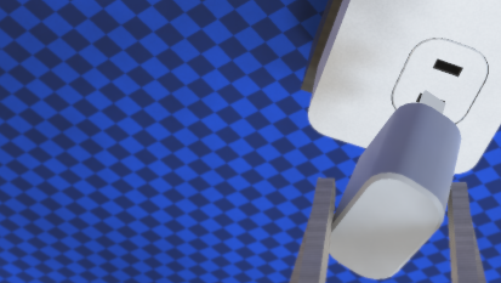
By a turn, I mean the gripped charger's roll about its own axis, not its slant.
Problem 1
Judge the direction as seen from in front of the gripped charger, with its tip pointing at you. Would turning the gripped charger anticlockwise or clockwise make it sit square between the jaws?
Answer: clockwise

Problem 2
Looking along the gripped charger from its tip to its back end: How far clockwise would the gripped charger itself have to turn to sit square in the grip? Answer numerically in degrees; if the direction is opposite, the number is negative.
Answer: 30.0

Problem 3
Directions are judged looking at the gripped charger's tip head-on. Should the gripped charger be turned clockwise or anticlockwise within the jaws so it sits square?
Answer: clockwise
